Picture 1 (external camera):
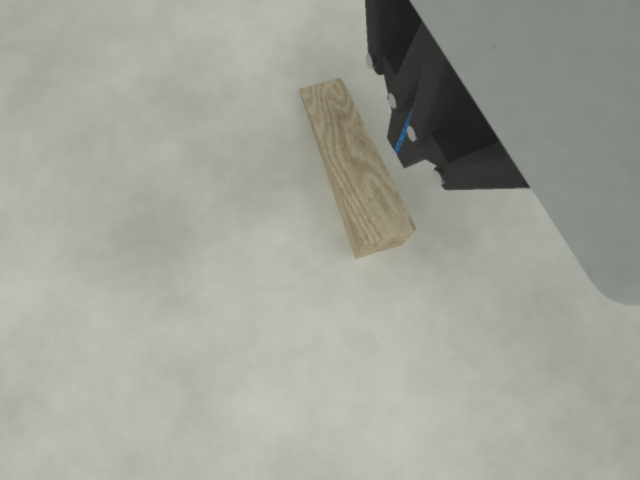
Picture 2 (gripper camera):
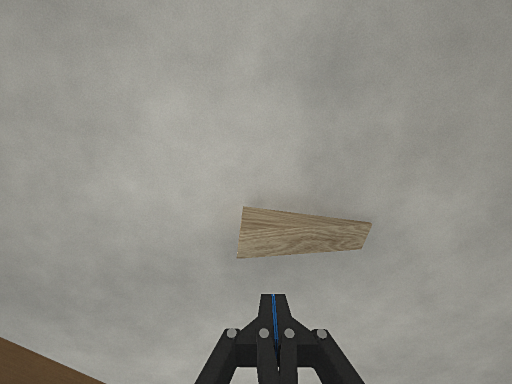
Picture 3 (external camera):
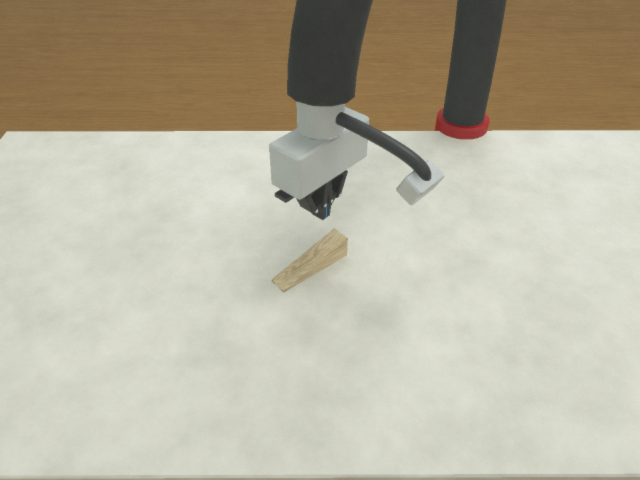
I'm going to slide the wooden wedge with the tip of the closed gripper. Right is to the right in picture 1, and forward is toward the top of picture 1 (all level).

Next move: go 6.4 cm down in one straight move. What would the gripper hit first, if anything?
The wooden wedge
